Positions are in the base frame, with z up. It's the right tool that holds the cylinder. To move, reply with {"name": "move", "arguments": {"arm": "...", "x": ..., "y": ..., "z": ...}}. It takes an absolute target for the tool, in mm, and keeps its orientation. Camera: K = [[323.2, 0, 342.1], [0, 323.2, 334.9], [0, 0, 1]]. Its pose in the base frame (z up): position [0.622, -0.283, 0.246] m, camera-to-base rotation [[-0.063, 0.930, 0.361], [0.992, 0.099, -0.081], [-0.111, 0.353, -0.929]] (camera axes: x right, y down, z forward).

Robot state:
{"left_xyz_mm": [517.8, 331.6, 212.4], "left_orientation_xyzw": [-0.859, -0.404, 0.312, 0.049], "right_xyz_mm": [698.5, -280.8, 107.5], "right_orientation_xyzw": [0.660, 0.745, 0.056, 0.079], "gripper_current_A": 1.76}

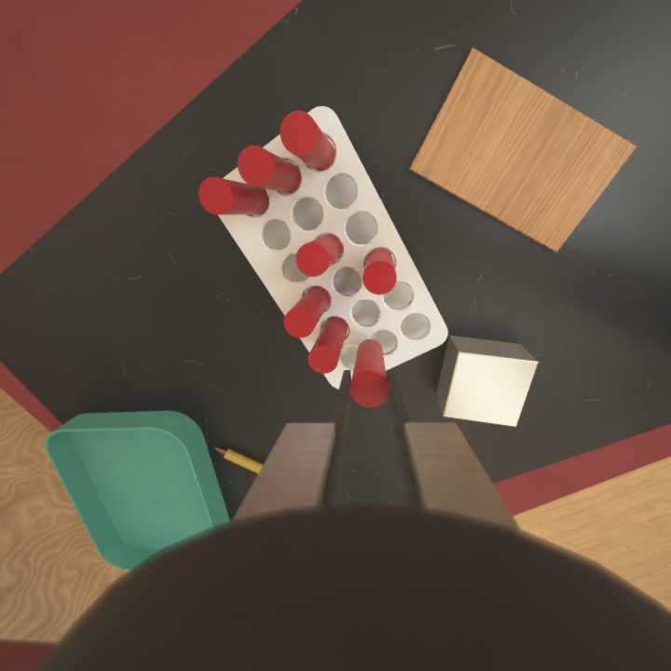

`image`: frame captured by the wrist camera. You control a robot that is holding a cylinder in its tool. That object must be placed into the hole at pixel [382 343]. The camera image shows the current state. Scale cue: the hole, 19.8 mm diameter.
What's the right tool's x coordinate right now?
698.5 mm
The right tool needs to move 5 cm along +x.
{"name": "move", "arguments": {"arm": "right", "x": 748.5, "y": -280.8, "z": 107.5}}
